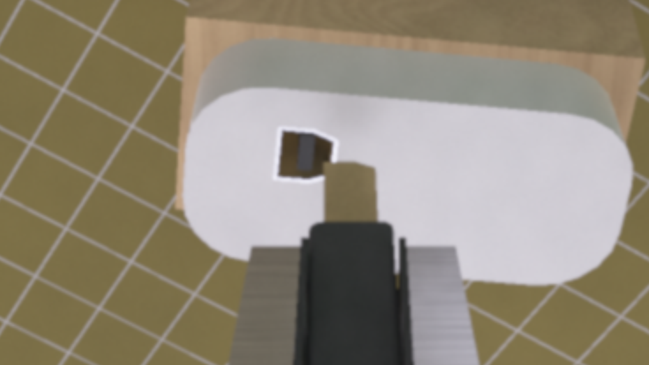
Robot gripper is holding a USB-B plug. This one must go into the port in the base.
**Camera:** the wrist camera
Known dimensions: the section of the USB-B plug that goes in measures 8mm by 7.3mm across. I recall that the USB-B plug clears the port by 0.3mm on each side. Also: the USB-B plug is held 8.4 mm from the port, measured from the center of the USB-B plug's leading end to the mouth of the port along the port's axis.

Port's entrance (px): [305, 155]
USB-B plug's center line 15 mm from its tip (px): [351, 263]
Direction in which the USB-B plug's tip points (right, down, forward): [-0.02, -0.53, 0.85]
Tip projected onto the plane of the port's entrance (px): [350, 145]
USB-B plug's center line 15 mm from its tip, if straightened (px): [349, 252]
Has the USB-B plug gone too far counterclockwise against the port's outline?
Yes
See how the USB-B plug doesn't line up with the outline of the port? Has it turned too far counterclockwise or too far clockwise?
counterclockwise
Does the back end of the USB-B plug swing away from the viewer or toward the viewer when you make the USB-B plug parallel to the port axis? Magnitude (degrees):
7° toward
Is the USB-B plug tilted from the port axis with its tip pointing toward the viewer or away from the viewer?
Toward
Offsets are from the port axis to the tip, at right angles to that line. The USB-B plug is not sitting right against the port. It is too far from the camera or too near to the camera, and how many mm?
Too near to the camera, by 2 mm.
